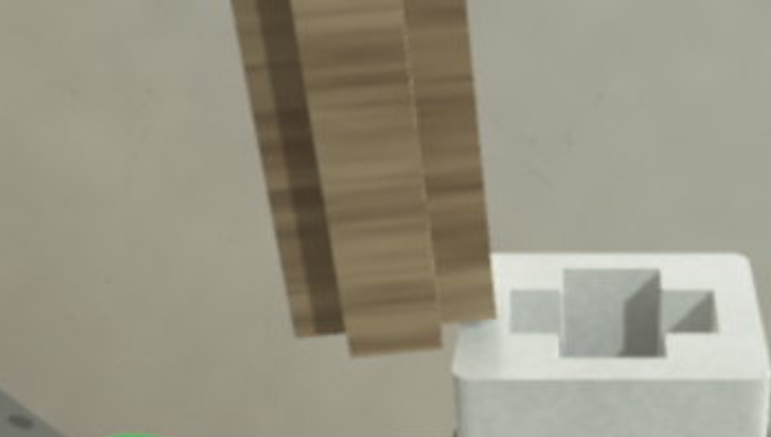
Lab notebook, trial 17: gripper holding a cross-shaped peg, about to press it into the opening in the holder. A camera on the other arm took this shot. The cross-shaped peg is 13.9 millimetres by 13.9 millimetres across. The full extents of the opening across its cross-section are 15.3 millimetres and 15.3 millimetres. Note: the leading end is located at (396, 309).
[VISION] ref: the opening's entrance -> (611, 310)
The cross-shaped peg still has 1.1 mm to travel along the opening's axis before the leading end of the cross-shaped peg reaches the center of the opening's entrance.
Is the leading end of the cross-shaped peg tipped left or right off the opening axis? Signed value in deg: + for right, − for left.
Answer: 2
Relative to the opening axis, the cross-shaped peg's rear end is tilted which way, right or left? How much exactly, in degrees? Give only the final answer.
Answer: left, 2°
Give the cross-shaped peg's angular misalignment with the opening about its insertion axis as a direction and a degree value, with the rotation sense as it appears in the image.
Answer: anticlockwise 8 deg
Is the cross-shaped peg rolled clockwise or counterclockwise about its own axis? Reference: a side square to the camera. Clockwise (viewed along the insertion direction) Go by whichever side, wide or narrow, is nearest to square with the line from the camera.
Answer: clockwise
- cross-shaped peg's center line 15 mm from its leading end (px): (366, 96)
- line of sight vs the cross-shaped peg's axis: 66°
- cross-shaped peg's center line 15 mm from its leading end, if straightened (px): (376, 95)
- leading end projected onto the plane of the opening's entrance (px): (397, 324)
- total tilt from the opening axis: 2°
